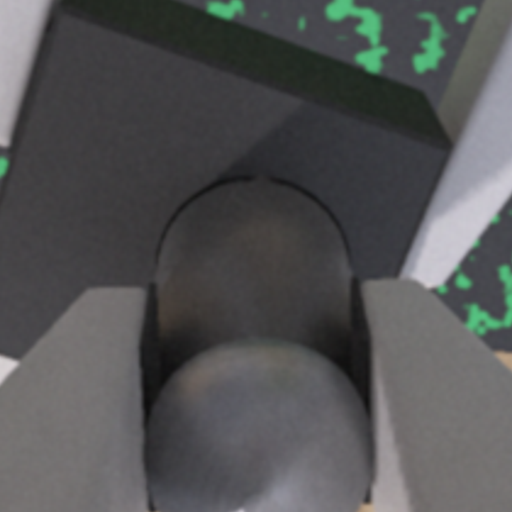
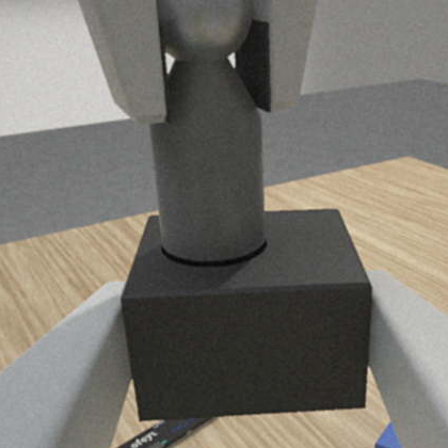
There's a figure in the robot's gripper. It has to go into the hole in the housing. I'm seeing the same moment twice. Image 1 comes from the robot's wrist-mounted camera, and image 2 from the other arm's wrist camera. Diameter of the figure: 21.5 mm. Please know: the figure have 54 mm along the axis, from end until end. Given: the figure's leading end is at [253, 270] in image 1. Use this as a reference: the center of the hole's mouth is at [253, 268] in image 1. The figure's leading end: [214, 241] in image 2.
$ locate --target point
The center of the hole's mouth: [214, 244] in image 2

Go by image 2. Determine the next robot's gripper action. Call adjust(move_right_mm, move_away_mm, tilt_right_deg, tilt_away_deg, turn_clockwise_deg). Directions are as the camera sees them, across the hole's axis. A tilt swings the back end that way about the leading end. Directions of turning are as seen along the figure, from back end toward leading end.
adjust(0.0, 0.0, 0, 0, 0)
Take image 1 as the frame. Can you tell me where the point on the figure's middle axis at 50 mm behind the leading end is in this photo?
[260, 483]
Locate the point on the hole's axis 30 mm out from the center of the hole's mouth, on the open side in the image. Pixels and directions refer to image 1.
[256, 376]
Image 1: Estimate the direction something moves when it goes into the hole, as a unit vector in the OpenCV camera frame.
[-0.08, -0.34, 0.94]
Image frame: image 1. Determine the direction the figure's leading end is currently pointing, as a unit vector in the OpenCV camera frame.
[-0.08, -0.34, 0.94]
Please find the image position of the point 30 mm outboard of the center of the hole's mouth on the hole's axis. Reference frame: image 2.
[204, 97]
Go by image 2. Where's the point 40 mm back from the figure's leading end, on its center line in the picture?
[199, 35]
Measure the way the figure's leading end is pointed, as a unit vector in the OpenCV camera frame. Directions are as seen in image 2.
[0.01, 0.89, 0.46]
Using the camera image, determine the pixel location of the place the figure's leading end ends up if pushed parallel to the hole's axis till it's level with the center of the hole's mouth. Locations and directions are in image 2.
[214, 244]
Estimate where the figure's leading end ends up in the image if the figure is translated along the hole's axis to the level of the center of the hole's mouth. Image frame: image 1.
[253, 268]
